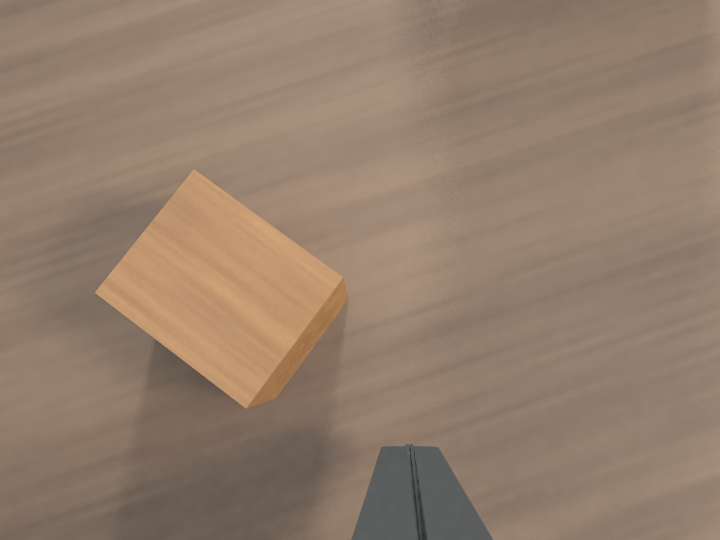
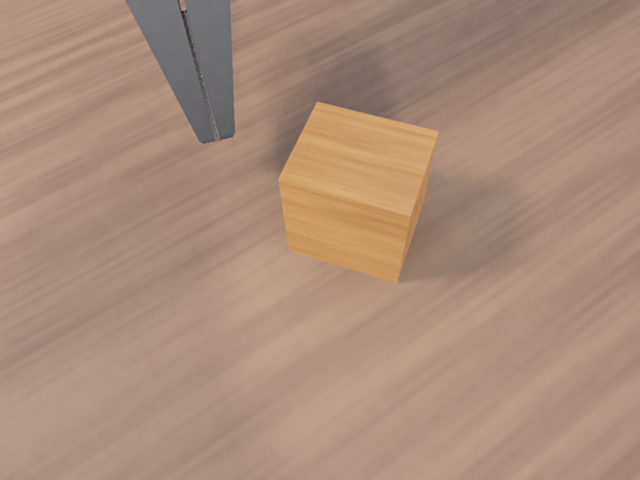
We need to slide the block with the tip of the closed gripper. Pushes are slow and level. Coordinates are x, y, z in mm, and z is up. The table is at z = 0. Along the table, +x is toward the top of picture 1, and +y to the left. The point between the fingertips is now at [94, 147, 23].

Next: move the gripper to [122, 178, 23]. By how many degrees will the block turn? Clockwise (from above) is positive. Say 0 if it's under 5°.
0

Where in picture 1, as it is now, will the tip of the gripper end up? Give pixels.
[276, 331]

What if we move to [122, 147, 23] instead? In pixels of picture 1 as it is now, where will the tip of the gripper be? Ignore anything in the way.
[407, 330]

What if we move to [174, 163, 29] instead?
[341, 111]

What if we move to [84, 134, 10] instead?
[461, 487]

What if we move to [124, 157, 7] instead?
[364, 326]
